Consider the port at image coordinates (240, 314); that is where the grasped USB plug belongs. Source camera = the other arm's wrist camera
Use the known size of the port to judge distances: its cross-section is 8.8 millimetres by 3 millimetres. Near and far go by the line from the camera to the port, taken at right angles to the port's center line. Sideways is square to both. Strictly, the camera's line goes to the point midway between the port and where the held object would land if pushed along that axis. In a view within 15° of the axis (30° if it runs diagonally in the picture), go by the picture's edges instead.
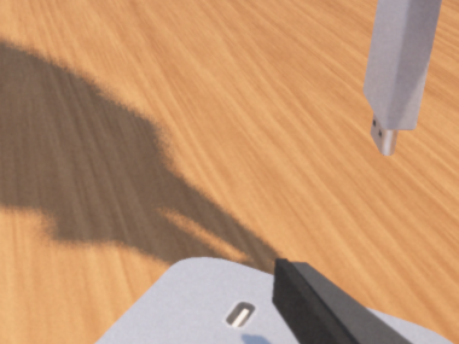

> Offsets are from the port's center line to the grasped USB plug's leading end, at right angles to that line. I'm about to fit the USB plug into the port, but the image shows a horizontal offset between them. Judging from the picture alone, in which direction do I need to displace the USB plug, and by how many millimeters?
Left, 16.8 mm.
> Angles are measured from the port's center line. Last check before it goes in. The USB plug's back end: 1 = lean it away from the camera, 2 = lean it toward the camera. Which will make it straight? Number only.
1
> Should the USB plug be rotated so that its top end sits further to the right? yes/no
yes
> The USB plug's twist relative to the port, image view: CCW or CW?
CCW
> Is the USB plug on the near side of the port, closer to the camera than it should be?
No
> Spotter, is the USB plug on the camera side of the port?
No
